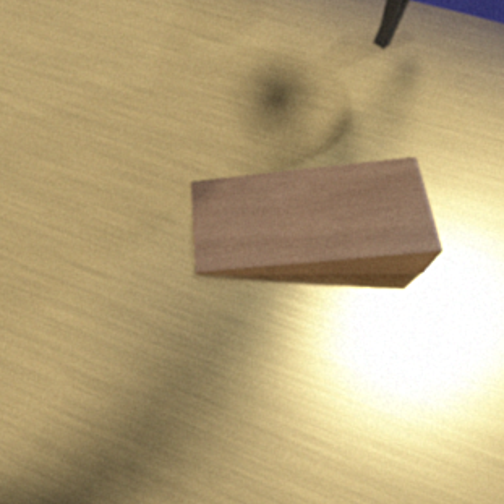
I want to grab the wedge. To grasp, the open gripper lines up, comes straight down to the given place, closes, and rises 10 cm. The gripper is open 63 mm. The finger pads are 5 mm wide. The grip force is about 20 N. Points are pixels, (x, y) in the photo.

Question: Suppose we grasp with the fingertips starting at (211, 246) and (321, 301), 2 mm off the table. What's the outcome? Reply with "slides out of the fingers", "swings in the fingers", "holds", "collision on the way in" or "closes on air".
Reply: collision on the way in
